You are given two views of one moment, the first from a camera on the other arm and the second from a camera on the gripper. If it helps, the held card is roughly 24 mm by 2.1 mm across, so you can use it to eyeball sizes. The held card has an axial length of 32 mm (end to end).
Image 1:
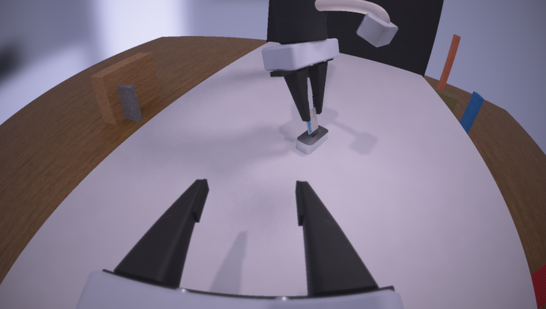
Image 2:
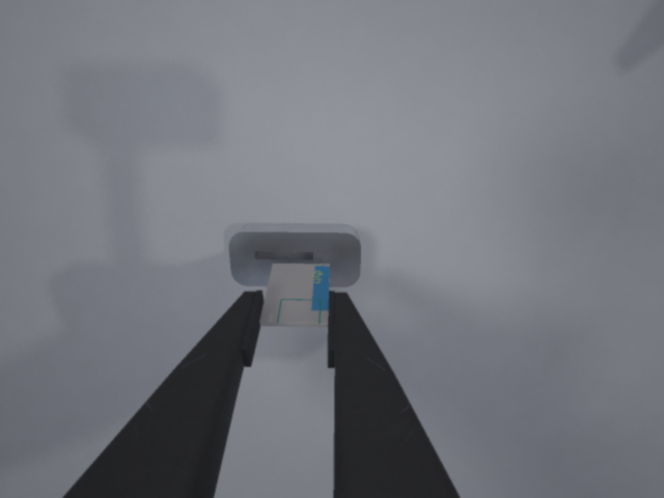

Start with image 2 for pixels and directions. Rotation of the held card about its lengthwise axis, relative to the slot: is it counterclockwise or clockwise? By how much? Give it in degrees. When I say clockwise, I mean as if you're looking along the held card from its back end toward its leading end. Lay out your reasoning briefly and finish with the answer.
Across its leading end, its midline runs from (272, 264) to (330, 265)
Matched to the slot, that would run from (272, 264) to (330, 265)
So it's rolled about 0°
Final answer: 0°
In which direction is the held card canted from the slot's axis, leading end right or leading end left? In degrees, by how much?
Left, 6°
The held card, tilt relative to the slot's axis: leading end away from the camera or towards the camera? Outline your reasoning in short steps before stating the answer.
If it were straight, the held card would be seen about 21° from end-on
It's seen about 41° from end-on
Its back end leans 41 - 21 = 20° away from the camera, so its leading end points towards the camera
Final answer: Towards
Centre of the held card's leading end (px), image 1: (313, 131)
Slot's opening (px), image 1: (316, 133)
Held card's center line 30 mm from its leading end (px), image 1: (310, 111)
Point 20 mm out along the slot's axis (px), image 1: (318, 122)
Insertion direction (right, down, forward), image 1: [-0.06, 0.77, 0.64]
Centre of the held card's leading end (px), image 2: (301, 265)
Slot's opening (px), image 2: (283, 255)
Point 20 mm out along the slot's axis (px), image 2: (276, 272)
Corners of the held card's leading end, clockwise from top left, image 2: (272, 263), (330, 263), (330, 267), (273, 266)
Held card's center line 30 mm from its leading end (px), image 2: (294, 320)
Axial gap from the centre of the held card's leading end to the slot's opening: 8.0 mm
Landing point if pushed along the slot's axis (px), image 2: (303, 258)
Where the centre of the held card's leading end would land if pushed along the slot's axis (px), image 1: (312, 135)
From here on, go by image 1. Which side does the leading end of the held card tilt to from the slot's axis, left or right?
Right
